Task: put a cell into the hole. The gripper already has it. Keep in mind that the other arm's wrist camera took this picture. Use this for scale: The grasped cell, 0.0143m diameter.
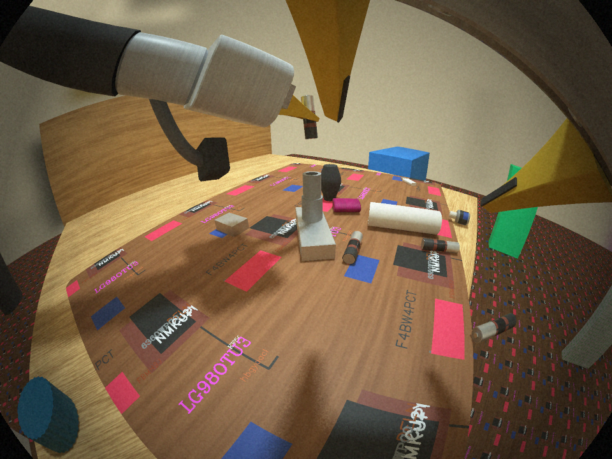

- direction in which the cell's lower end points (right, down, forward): [0.10, 0.92, 0.38]
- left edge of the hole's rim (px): [305, 173]
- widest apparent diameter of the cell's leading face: 13 px
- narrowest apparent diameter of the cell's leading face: 0 px
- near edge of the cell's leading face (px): [311, 138]
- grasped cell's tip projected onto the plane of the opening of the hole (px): [311, 173]
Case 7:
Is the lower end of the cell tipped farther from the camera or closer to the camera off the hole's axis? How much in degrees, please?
6 degrees closer
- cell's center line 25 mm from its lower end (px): [309, 117]
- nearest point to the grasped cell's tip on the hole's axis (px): [311, 138]
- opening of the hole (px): [311, 173]
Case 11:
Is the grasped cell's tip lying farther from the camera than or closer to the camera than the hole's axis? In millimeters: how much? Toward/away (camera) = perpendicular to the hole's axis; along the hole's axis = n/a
Can't tell exactly from this view: somewhere between 11 mm closer and 9 mm farther. A closer look or another angle would help.
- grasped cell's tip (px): [311, 138]
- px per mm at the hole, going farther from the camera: 0.2
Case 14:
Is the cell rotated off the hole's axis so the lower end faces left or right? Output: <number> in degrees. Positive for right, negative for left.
5
